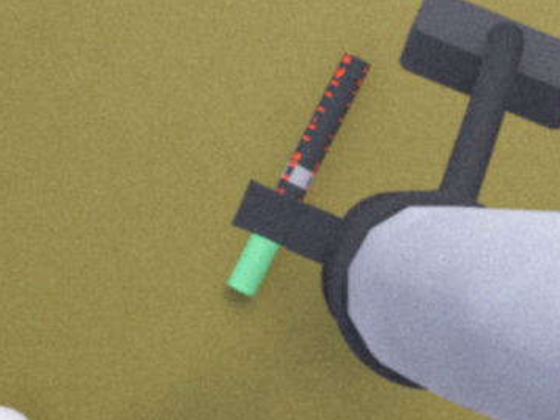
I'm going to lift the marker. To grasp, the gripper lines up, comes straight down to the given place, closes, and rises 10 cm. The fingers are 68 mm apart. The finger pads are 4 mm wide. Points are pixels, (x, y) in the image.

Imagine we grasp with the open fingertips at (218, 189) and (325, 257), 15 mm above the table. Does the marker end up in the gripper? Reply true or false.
false
